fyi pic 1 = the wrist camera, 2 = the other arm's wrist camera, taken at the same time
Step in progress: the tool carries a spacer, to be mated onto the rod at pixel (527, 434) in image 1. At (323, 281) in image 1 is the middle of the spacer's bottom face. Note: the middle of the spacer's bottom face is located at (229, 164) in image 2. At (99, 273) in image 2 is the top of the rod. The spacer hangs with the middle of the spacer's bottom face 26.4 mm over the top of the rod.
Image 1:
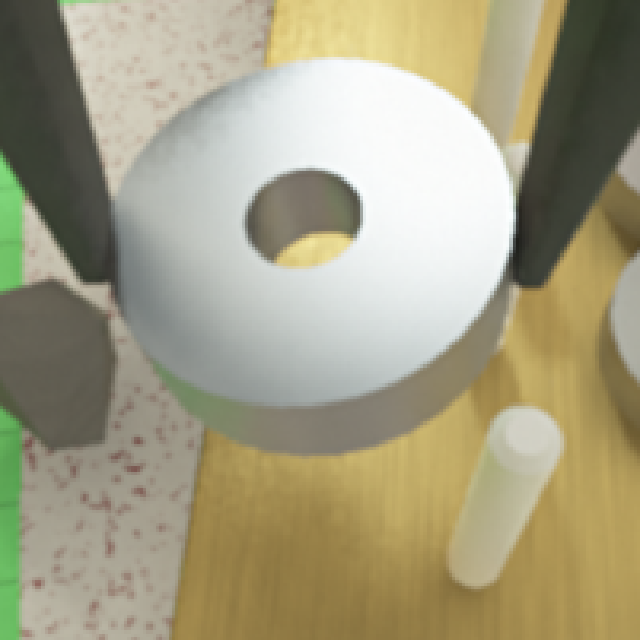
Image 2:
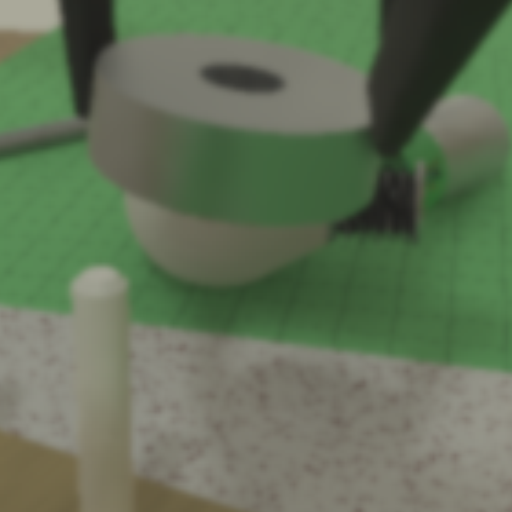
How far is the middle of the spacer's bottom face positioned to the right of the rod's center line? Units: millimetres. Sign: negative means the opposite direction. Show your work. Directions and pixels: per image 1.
Lower end at (323, 281), rod at (527, 434)
Gap along the axis ≈ 26.4 mm
Pushed straight on, it lands at (322, 376)
Its miss has a component of 212.4 px left
Scale that way ≈ 7.4 px/mm
Offset = 212.4 / 7.4 = 28.7 mm
Final answer: -28.7
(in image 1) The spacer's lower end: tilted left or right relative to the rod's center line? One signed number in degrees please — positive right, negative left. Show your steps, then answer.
Lower end at (323, 281)
10 mm back along its center line: (310, 236)
If it were straight, that would be at (324, 235)
The difference has a component of 13.4 px left
At about 9.07 px/mm, that's 13.4 / 9.07 = 1.5 mm
Its top leans asin(1.5 / 10) = 9° that way, so its lower end points right
Final answer: 9
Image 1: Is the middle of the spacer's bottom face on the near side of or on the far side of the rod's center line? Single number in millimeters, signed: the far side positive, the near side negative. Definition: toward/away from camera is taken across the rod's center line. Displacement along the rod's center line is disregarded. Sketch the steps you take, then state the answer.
Image 1: lower end at (323, 281), rod at (527, 434)
Image 2: lower end at (229, 164), rod at (99, 273)
Let g be the gap along the axis, d the offset away from image 1's camera, and s the offset to the right in image 1
s ≈ -28.7 mm
In image 1 it looks 6.6 mm out along the axis: 0.41 g + 0.89 d + 0.21 s = 6.6
In image 2 it looks 15.9 mm out along the axis: 0.91 g - 0.3 d + 0.27 s = 15.9
Solving: g = 26.6 mm, d = 1.9 mm
Final answer: 1.9
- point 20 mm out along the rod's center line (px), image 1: (555, 370)
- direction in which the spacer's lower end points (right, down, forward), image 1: [0.13, 0.52, 0.84]
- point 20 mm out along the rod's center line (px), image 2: (96, 165)
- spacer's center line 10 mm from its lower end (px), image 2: (238, 103)
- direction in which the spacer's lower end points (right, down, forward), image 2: [-0.11, 0.94, 0.33]
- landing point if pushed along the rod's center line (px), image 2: (229, 322)
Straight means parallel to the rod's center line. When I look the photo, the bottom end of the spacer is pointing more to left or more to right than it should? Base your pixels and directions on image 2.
left
